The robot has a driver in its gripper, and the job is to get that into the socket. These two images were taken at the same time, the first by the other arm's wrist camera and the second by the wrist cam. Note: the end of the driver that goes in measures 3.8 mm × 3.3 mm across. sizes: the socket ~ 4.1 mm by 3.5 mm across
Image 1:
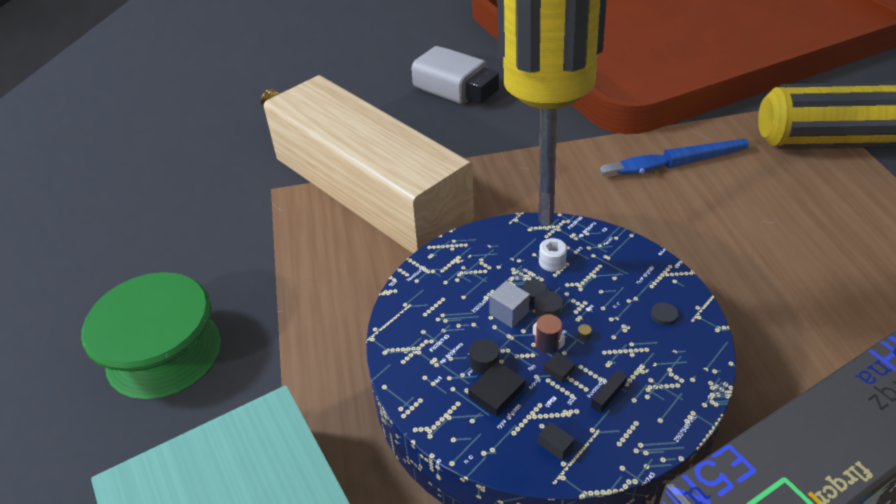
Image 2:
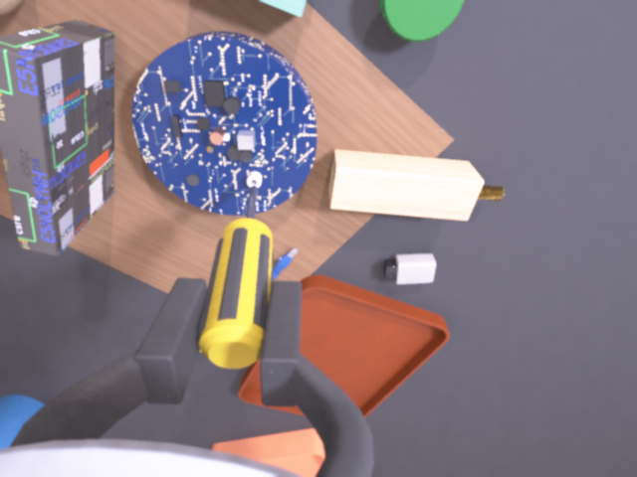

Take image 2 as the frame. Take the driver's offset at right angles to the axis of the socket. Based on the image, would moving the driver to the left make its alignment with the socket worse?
No
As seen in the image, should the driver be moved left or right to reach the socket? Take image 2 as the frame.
Left
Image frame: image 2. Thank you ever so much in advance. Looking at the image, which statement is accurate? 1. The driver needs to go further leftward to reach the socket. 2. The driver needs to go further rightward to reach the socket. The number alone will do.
1
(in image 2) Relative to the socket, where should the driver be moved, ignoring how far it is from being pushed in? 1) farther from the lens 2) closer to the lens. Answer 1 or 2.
1
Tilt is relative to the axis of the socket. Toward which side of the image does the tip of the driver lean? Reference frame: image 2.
Left
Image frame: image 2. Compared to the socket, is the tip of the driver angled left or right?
Left.
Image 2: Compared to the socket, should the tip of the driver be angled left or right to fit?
Right.
